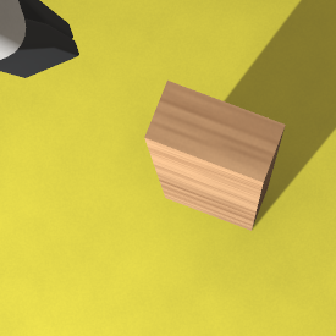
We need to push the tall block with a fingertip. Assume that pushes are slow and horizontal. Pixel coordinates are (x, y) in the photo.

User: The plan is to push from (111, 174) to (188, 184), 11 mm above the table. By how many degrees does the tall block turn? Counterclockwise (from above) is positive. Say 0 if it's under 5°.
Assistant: 0
